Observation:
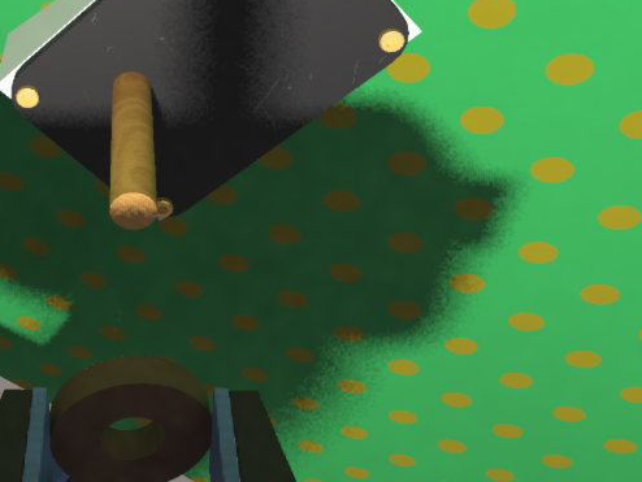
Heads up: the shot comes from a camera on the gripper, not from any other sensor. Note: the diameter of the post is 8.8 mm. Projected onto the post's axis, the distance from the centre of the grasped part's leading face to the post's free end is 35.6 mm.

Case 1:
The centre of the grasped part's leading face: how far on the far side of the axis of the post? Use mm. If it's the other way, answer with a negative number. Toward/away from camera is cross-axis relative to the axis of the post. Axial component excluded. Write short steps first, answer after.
Leading end at x=129, y=409, post at x=133, y=211
Gap along the axis ≈ 35.6 mm
Pushed straight on, it lands at x=128, y=235
Its miss has a component of 23.8 px farther from the camera
Scale that way ≈ 4.14 px/mm
Offset = 23.8 / 4.14 = 5.7 mm
Final answer: 5.7
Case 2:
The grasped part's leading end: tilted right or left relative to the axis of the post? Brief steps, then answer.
Leading end at x=129, y=409
10 mm back along its center line: x=136, y=476
If it were straight, that would be at x=129, y=476
The difference has a component of 6.5 px right
At about 7.36 px/mm, that's 6.5 / 7.36 = 0.9 mm
Its back end leans asin(0.9 / 10) = 5° that way, so its leading end points left
Final answer: left
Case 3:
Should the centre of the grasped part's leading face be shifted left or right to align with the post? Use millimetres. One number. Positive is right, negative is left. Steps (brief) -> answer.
Leading end at x=129, y=409, post at x=133, y=211
Gap along the axis ≈ 35.6 mm
Pushed straight on, it lands at x=128, y=235
Its miss has a component of 5.1 px left
Scale that way ≈ 5.39 px/mm
Offset = 5.1 / 5.39 = 0.9 mm
Final answer: 0.9
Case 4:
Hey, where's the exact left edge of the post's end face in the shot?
x=109, y=211
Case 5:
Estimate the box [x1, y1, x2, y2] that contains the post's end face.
[109, 192, 157, 229]
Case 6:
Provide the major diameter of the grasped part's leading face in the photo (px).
158
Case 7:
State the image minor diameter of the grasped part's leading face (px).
104
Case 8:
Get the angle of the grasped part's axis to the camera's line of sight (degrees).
54
